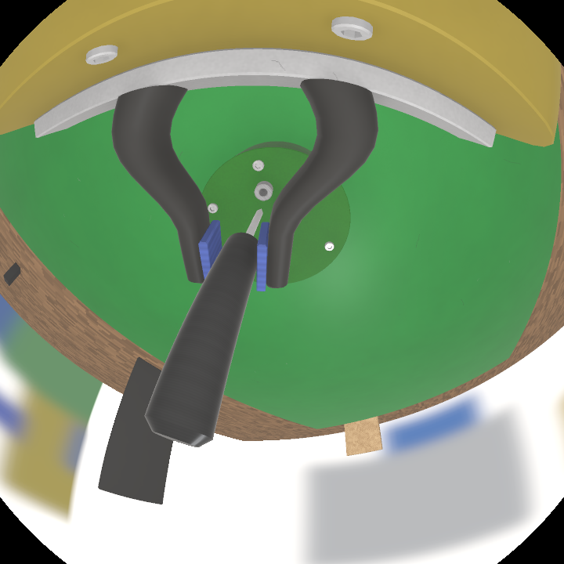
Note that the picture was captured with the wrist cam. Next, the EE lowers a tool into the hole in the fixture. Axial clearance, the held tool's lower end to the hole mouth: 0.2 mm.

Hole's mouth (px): [263, 192]
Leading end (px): [261, 209]
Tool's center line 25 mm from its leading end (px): [249, 235]
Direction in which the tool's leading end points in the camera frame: [0.09, -0.64, 0.76]
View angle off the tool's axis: 24°
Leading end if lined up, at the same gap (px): [263, 192]
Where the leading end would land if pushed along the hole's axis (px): [261, 209]
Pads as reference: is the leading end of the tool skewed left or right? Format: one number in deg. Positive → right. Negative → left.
5
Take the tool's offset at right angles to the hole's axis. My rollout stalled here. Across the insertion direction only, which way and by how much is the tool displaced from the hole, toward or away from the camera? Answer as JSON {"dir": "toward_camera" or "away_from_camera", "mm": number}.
{"dir": "away_from_camera", "mm": 7.6}
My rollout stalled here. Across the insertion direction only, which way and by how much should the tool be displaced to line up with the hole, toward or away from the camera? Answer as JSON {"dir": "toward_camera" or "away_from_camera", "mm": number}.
{"dir": "toward_camera", "mm": 7.6}
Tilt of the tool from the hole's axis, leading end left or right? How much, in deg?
3° right
